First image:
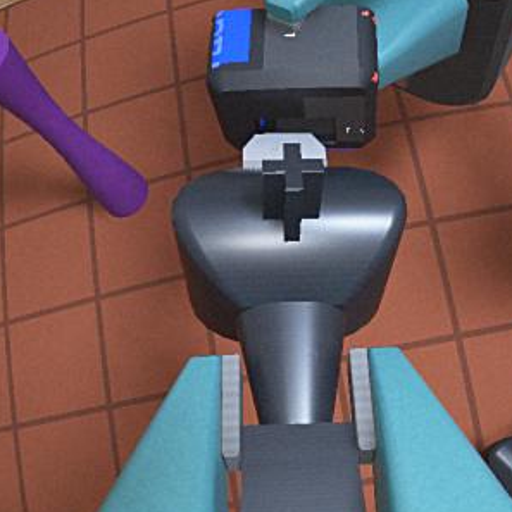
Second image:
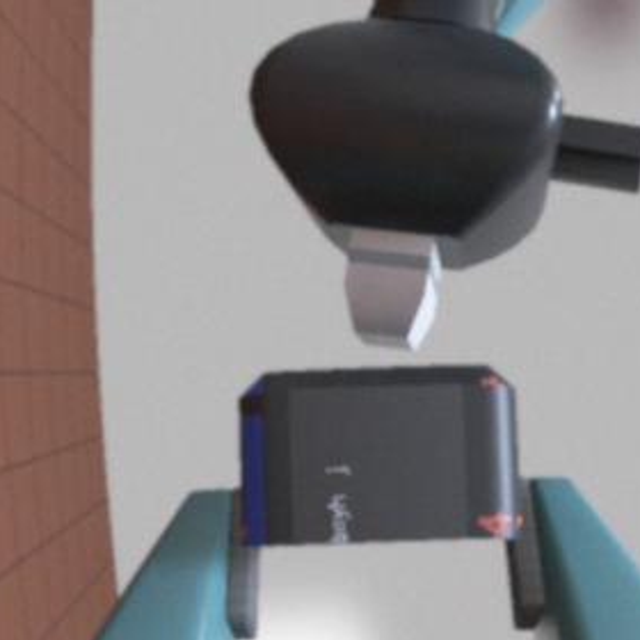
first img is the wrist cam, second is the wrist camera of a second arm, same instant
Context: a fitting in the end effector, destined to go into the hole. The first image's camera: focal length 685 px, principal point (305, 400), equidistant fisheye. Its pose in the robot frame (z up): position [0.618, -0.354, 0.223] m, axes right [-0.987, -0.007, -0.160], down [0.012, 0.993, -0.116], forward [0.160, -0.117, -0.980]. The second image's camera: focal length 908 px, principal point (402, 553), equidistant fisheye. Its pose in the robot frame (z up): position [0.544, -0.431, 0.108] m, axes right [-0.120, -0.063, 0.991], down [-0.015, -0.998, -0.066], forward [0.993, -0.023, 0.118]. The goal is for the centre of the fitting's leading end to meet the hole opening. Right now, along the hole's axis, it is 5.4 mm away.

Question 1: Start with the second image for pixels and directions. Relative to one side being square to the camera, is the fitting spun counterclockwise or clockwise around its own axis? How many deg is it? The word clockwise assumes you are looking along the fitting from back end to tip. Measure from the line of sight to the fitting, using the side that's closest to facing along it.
8° clockwise

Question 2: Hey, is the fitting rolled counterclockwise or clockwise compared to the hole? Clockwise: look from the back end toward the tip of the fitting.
Clockwise

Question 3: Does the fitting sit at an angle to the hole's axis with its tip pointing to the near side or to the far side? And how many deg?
4° to the far side

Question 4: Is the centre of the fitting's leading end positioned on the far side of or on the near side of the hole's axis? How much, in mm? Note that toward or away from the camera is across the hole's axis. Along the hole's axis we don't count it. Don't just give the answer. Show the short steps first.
The second image: tip at (385, 341), hole at (340, 390)
The first image: tip at (282, 144), hole at (295, 131)
Let g be the gap along the axis, d the offset away from the second image's camera, and s the offset to the right in the second image
s ≈ 5.0 mm
In the second image it looks 5.1 mm out along the axis: 0.99 g - 0.16 d = 5.1
In the first image it looks -2.1 mm across the axis (right is positive): -0.99 d - 0.1 s = -2.1
Solving: g = 5.4 mm, d = 1.6 mm
So: 1.6 mm to the far side

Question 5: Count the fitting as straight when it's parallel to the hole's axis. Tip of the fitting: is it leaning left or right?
Left.

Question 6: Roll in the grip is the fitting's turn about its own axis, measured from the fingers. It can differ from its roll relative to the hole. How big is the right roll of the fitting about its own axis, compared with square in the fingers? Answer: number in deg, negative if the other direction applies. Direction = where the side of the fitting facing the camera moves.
-3

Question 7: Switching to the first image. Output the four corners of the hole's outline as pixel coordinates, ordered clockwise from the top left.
(253, 120), (333, 118), (334, 143), (259, 144)

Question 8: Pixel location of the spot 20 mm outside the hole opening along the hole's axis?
(293, 232)

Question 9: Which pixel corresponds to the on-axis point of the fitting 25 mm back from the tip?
(288, 268)

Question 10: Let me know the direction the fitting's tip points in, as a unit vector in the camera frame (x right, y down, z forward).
[-0.05, -0.95, 0.32]

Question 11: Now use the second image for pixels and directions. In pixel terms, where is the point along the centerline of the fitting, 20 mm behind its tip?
(411, 167)

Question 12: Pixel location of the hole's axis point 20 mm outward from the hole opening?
(335, 210)

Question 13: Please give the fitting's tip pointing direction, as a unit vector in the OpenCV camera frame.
[-0.14, 0.99, 0.09]

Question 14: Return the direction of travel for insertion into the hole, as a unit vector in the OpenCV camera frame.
[0.04, 1.00, 0.02]

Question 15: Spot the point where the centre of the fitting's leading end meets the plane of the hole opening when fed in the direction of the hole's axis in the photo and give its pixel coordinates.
(387, 390)

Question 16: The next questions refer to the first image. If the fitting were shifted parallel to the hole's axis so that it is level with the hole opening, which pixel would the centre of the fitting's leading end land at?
(283, 118)
